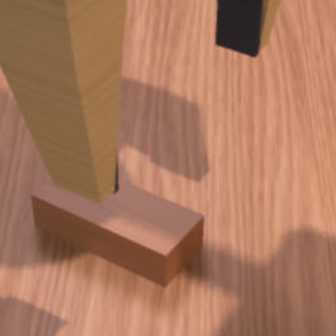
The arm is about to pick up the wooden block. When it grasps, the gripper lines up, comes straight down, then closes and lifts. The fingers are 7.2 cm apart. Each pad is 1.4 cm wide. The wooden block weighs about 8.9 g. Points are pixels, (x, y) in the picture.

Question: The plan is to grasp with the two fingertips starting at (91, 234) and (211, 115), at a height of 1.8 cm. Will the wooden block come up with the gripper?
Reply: No.
